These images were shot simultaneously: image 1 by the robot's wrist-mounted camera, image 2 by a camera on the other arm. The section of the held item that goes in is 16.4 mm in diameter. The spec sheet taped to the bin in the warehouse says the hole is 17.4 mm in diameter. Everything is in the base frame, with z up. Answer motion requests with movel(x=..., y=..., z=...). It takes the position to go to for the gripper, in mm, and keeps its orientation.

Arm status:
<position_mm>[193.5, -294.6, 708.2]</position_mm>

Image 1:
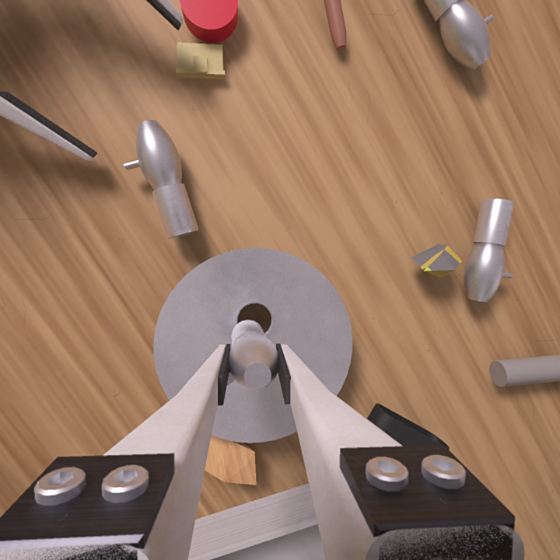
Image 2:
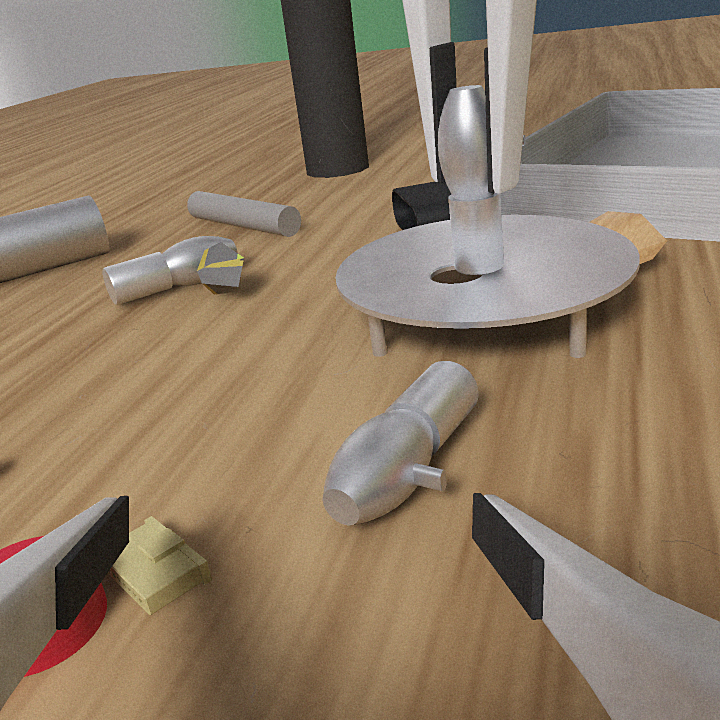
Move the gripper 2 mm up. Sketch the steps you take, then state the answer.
Now at [193.5, -294.6, 708.2]
Move by [0.0, 0.0, 2.0]
x: 193.5 + 0.0 = 193.5
y: -294.6 + 0.0 = -294.6
z: 708.2 + 2.0 = 710.2
Answer: movel(x=193.5, y=-294.6, z=710.2)
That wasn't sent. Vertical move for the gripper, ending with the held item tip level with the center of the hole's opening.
movel(x=193.5, y=-294.6, z=707.8)
